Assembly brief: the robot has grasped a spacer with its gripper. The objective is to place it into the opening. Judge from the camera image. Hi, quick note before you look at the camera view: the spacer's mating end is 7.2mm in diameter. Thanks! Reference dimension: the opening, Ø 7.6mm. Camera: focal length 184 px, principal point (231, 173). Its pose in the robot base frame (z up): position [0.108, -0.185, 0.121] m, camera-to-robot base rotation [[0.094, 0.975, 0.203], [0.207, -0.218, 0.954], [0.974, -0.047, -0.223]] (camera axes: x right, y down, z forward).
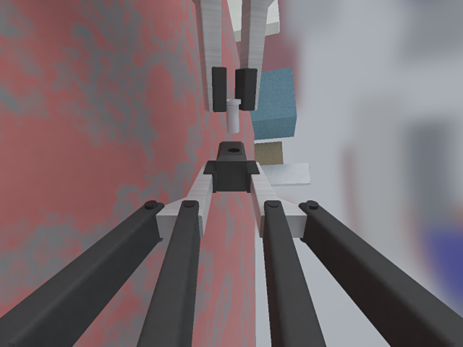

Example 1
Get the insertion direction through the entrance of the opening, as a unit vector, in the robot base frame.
[0.96, 0.23, -0.14]
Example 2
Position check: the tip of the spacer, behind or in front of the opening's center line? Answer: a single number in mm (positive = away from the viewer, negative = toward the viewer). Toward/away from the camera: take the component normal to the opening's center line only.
1.5
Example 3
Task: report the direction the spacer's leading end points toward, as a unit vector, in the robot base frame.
[0.96, 0.25, -0.11]
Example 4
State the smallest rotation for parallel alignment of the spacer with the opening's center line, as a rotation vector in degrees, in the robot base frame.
[-1, 2, -1]
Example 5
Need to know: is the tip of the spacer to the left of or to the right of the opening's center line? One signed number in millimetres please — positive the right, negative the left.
-0.6
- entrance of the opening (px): (233, 150)
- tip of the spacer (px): (233, 131)
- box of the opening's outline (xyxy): [227, 148, 240, 152]
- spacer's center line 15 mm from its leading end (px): (232, 105)
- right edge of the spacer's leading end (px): (239, 131)
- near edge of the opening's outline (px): (233, 152)
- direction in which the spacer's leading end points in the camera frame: [0.03, 0.89, 0.46]
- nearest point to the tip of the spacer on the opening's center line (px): (234, 132)
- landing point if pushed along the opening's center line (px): (232, 149)
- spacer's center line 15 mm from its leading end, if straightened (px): (233, 105)
